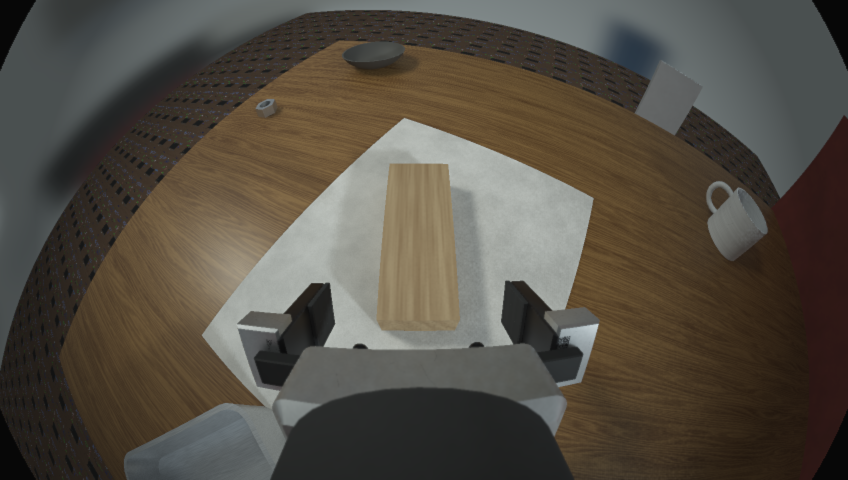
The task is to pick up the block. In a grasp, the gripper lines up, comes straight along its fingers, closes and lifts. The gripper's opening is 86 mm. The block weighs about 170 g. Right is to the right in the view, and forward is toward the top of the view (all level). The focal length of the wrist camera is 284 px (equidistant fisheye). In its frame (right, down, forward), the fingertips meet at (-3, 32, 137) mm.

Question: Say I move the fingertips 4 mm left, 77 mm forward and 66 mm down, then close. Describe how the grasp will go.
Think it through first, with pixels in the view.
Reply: Open fingertips: (362, 242) and (465, 241)
Their height above the table: 26 mm
Way in: clear.
The fingers overlap it by 19 mm from their tips.
Width at the pads: 59 mm
Once gripped, the pads press on it head-on.
Weight: about 170 g
Center of mass: (418, 237)
The pads can hold that.
Answer: It's held firmly, and lifts cleanly.
